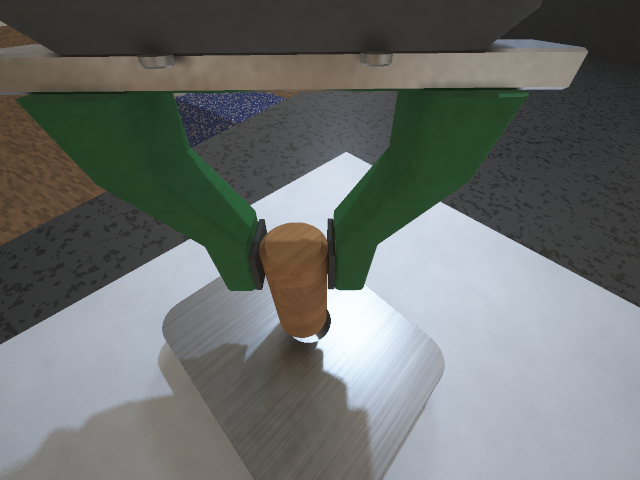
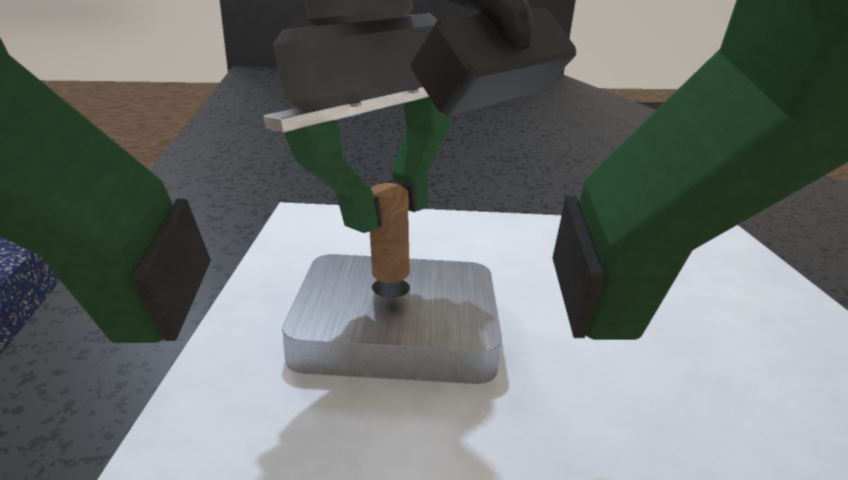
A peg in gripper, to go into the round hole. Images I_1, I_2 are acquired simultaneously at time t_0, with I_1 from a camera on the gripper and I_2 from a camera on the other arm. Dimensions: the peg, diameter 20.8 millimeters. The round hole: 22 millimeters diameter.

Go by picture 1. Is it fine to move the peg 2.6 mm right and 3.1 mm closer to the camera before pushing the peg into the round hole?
Not yet. That move goes the wrong way. Tilt the peg's top 4 deg right, pivoting on its leading end. Move the peg 2.6 mm right and 3.1 mm farther from the camera. Then push it straight in.
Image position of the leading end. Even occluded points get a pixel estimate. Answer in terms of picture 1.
[303, 316]
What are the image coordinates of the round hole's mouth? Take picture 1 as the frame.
[308, 319]
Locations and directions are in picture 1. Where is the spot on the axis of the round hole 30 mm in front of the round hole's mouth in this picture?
[311, 288]
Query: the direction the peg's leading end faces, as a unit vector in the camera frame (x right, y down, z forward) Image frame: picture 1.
[0.01, 0.65, 0.76]
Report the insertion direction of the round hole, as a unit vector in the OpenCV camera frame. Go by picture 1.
[-0.07, 0.65, 0.76]
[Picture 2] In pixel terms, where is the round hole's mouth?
[390, 287]
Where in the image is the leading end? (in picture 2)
[391, 274]
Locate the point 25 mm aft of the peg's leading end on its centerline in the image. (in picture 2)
[389, 235]
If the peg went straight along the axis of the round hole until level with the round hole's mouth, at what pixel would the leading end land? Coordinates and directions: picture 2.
[390, 291]
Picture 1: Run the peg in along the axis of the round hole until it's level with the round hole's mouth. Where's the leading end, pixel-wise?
[302, 325]
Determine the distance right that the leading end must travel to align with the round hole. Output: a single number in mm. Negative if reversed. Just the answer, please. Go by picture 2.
0.1
